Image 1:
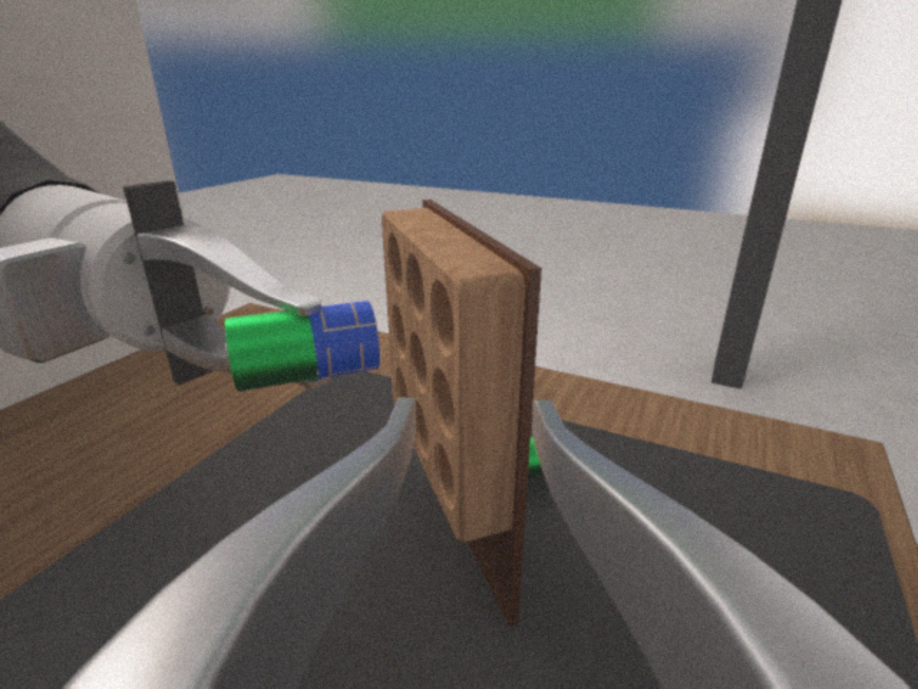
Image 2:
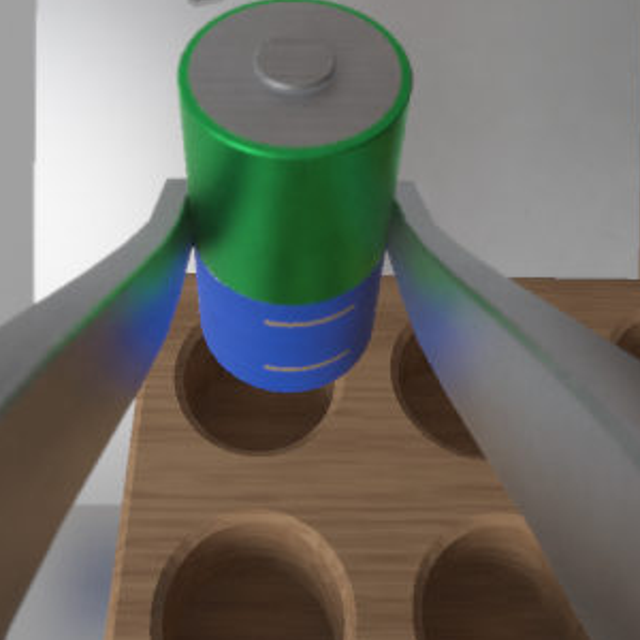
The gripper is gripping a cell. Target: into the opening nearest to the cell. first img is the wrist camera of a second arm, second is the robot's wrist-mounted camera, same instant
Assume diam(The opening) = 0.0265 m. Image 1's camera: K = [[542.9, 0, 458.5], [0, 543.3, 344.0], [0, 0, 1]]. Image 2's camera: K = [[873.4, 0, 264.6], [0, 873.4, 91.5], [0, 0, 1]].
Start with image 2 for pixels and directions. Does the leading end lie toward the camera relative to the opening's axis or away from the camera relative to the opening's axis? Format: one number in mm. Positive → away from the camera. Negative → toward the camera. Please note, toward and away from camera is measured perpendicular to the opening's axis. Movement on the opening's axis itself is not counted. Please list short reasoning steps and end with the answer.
Image 2: leading end at (287, 312), opening at (259, 372)
Image 1: leading end at (373, 334), opening at (441, 318)
Let g be the gap along the axis, d the offset away from image 2's camera, and s the offset to the right in image 2
s ≈ 4.4 mm
In image 2 it looks 8.5 mm out along the axis: 0.47 g + 0.88 d - 0.03 s = 8.5
In image 1 it looks 26.2 mm out along the axis: 0.96 g - 0.26 d + 0.11 s = 26.2
Solving: g = 25.7 mm, d = -3.9 mm
So: -3.9
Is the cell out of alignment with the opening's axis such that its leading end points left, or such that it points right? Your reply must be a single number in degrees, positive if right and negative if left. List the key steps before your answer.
Leading end at (287, 312)
50 mm back along its center line: (294, 67)
If it were straight, that would be at (294, 68)
The difference has a component of 0.3 px right
At about 9.07 px/mm, that's 0.3 / 9.07 = 0.0 mm
Its tail end leans asin(0.0 / 50) = 0° that way
So: 0
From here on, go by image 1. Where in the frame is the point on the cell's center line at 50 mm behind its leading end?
(231, 355)
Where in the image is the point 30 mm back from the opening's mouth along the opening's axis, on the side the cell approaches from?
(363, 329)
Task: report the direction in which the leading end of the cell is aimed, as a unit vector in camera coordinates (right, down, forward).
[0.94, -0.15, 0.30]
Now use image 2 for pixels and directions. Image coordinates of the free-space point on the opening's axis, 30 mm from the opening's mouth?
(258, 274)
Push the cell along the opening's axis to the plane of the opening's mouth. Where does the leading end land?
(284, 393)
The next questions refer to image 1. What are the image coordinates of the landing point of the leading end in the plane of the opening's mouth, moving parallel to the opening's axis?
(438, 325)
